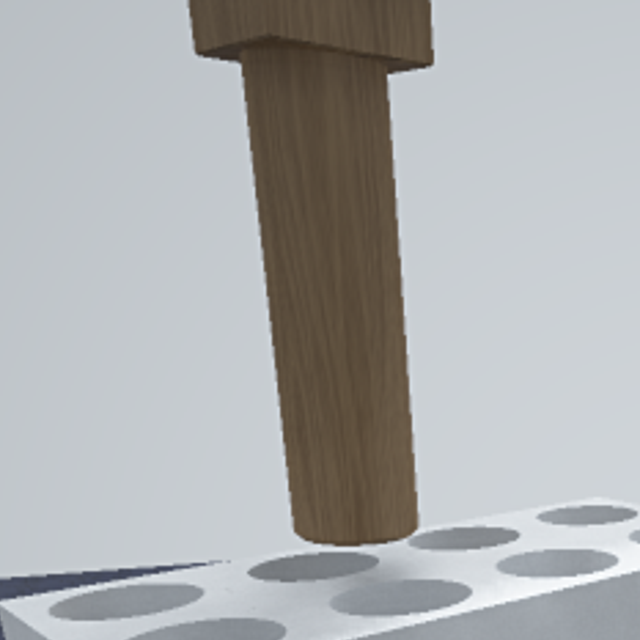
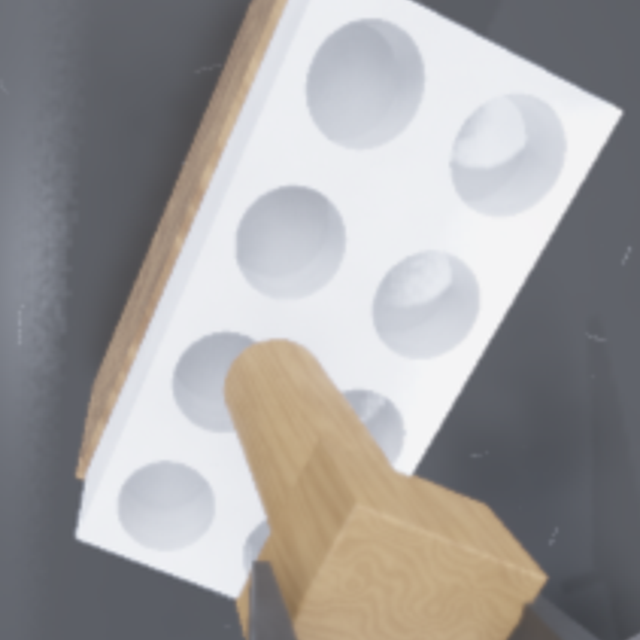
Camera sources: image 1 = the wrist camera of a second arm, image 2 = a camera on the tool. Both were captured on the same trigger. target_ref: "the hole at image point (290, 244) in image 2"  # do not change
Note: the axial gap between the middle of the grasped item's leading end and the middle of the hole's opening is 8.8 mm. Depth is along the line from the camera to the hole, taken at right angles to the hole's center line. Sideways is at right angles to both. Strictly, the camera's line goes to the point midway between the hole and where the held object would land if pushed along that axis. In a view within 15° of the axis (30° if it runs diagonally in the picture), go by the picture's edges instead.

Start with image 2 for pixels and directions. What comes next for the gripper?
Swing the grasped item's back end 2.7° to the left, pivoting on its tip. Shift the grasped item 20.5 mm to the right and 31.7 mm toward the viewer. Then push it straight in.
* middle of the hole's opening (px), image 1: (464, 538)
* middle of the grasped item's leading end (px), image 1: (357, 533)
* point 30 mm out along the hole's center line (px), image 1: (453, 427)
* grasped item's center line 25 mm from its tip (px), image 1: (348, 428)
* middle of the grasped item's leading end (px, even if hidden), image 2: (273, 387)
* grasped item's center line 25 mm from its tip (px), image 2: (289, 417)
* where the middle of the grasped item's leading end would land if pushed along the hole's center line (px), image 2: (270, 377)
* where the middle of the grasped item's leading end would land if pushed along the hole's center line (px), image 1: (362, 568)
